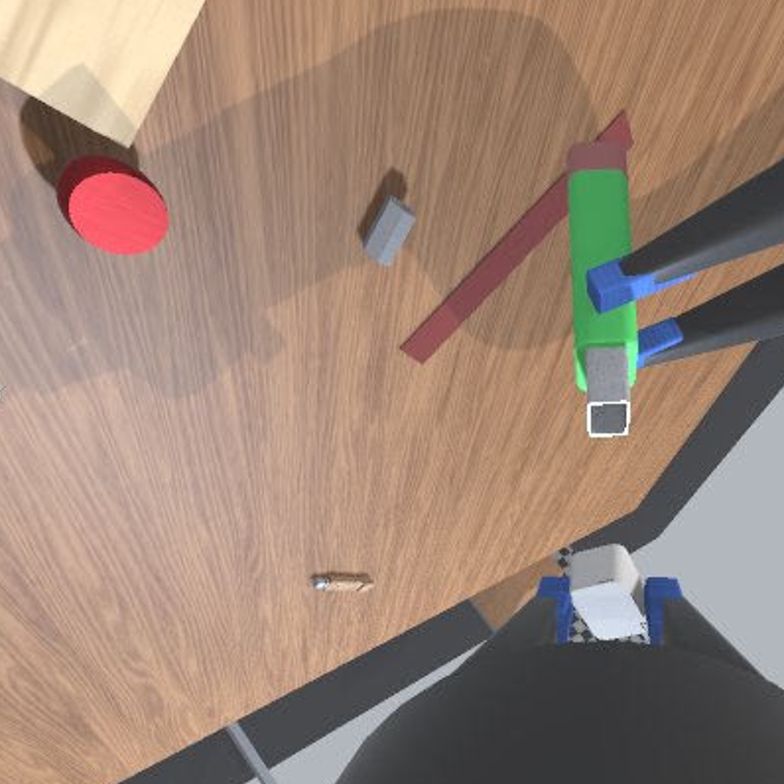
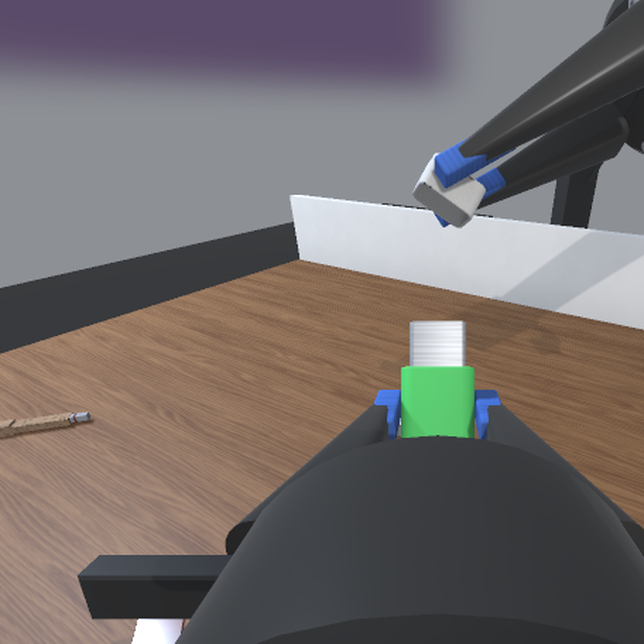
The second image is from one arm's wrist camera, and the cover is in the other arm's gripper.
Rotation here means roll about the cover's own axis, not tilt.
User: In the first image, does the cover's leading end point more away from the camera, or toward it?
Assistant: Away
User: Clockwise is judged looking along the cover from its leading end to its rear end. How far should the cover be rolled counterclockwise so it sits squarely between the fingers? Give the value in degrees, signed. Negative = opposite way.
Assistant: 21
